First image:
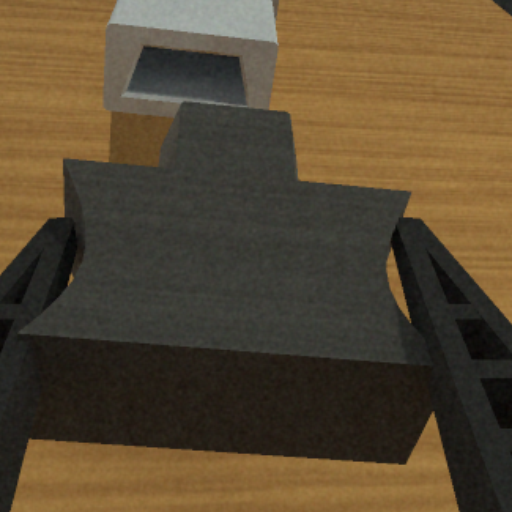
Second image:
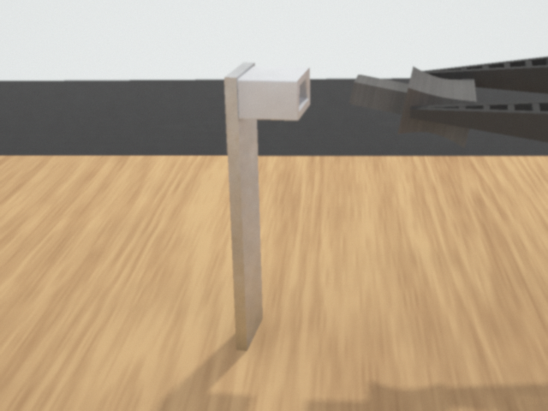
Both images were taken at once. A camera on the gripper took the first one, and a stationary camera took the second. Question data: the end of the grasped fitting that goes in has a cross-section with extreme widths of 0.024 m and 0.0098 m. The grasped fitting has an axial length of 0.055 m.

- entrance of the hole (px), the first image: (188, 77)
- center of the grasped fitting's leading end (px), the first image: (232, 128)
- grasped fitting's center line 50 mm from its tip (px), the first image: (229, 373)
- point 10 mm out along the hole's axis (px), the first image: (186, 98)
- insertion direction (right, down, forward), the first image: [0.00, -0.51, 0.86]
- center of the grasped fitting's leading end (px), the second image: (354, 87)
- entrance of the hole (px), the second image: (303, 93)
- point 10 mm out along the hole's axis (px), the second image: (324, 93)
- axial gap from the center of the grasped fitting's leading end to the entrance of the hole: 23 mm
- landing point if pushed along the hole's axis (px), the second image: (307, 86)
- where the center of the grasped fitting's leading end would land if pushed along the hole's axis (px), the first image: (232, 76)
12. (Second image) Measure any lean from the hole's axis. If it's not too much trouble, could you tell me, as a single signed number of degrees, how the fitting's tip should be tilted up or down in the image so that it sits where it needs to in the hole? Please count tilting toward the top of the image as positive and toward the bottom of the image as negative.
-10°
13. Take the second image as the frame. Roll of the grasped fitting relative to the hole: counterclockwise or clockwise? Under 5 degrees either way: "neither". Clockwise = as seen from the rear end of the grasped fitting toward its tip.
neither
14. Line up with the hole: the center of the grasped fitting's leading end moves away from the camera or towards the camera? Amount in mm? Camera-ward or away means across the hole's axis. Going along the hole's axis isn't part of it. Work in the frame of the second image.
towards, 8 mm
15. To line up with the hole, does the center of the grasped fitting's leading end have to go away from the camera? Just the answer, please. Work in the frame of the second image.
no
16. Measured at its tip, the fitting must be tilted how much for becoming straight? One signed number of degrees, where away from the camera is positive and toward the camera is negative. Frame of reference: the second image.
+3°
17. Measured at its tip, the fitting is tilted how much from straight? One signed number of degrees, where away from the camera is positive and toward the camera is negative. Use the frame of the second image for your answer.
-3°
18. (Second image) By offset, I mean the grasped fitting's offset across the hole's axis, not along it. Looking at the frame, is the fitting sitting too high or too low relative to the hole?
Too high
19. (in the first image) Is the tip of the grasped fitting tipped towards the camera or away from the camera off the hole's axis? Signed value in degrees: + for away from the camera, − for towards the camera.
-11
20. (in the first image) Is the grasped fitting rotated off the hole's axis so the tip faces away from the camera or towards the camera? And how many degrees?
towards, 11 degrees
